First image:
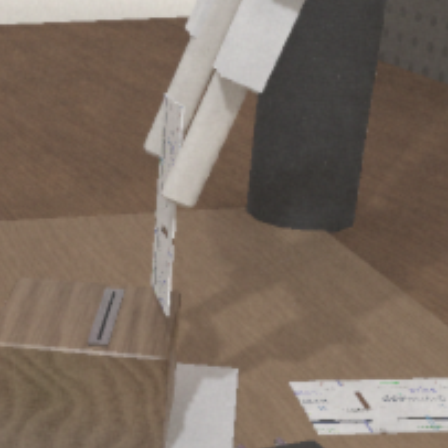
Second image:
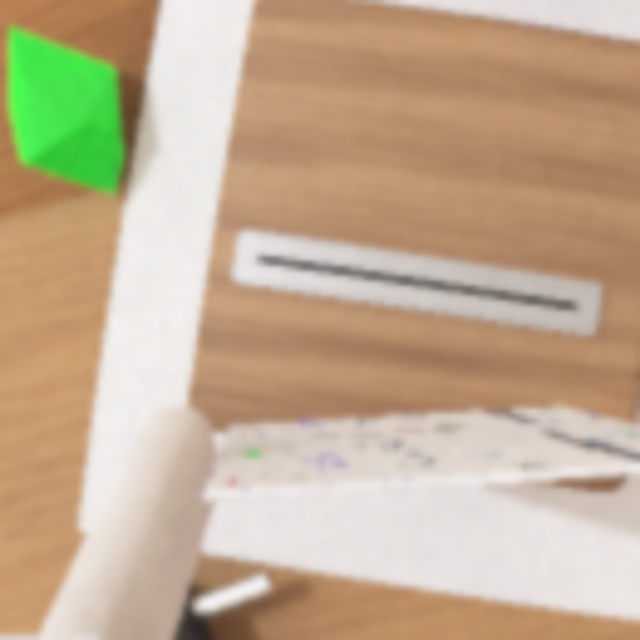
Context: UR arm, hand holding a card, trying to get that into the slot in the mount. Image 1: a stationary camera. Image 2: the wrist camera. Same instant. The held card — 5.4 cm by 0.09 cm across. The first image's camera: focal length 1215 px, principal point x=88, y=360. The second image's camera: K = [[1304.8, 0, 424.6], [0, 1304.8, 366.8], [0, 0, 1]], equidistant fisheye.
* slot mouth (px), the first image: x=106, y=314
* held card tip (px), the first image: x=159, y=300
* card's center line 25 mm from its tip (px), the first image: x=163, y=243
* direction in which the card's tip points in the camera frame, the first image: [-0.05, 0.95, 0.30]
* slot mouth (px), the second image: x=416, y=282
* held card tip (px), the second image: x=396, y=419
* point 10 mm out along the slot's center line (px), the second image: x=415, y=278
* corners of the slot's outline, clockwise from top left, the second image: x=261, y=254, x=574, y=301, x=573, y=311, x=260, y=263
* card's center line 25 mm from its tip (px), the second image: x=415, y=431
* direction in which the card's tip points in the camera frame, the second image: [-0.12, -0.03, 0.99]
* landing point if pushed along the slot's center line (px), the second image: x=399, y=417
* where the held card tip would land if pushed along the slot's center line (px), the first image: x=158, y=318

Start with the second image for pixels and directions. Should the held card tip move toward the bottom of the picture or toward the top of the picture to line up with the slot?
up

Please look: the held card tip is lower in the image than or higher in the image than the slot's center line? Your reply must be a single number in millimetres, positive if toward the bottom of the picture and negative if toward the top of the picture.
+23

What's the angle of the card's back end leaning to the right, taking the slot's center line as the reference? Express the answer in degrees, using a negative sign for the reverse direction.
+8

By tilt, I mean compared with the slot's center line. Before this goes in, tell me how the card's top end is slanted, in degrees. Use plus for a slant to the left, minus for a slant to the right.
-8°

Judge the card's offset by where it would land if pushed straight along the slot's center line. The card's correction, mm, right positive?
3 mm

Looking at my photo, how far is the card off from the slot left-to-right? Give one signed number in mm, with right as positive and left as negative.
-3 mm

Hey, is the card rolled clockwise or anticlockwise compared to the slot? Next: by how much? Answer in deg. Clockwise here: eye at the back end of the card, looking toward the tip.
anticlockwise, 12°

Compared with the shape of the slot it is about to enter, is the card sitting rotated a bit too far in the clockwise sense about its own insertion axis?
No

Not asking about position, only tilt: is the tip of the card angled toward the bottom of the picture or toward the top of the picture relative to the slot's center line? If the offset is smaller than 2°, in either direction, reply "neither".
neither
